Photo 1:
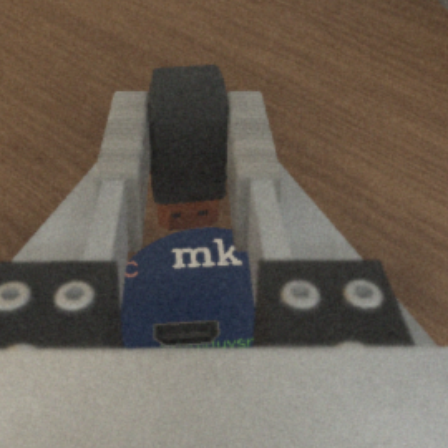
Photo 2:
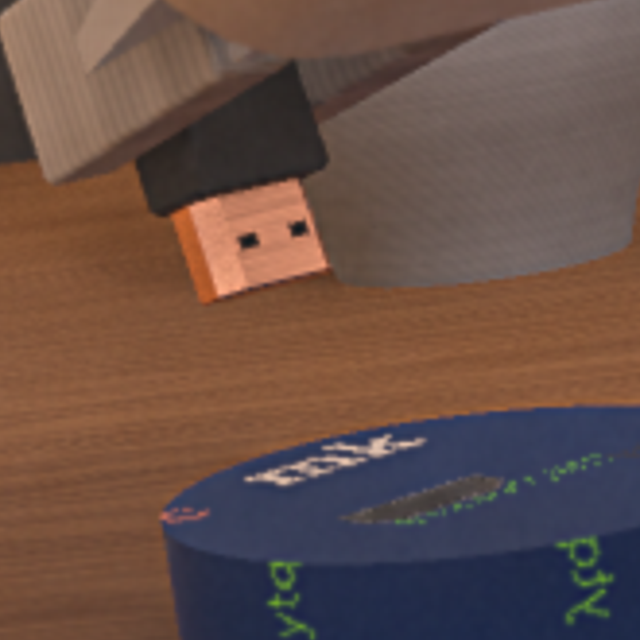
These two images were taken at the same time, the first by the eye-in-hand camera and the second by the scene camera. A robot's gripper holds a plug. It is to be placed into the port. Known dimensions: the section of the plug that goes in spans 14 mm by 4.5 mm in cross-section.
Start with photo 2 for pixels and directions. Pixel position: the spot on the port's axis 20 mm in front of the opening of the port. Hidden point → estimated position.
(391, 264)
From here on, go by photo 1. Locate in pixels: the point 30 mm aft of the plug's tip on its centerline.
(187, 108)
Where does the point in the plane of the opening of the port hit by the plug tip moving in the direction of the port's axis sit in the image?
(186, 265)
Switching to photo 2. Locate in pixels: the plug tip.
(274, 286)
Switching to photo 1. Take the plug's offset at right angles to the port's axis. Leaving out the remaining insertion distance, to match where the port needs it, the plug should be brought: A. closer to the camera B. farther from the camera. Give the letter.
A
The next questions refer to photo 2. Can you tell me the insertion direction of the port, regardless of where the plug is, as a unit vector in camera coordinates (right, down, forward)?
[0.15, 0.99, -0.07]
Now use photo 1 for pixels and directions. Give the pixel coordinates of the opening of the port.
(186, 333)
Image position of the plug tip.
(188, 223)
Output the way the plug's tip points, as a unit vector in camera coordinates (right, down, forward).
[-0.01, 0.88, 0.48]
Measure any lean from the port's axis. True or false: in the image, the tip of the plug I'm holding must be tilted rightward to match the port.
False
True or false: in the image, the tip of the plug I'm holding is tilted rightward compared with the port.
True
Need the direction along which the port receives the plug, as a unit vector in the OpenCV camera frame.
[-0.04, 0.72, 0.70]
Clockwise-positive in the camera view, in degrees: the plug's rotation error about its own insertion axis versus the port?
-4°
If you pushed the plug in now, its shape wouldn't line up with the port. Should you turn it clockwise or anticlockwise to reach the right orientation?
Turn it clockwise.
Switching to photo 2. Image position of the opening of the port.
(430, 500)
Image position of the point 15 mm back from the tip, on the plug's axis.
(221, 130)
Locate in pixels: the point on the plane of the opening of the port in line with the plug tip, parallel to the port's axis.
(305, 476)
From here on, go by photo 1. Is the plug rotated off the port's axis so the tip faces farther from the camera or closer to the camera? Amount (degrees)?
Closer, 16°
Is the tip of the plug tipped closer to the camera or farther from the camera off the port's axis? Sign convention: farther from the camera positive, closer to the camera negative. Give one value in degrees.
-16
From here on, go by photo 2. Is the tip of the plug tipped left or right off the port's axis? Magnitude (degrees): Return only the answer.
Right, 10°
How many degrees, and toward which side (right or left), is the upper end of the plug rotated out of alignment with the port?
10° to the left
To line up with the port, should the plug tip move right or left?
Right
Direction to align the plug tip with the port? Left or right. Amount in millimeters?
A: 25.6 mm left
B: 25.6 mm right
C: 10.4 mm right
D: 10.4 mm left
C
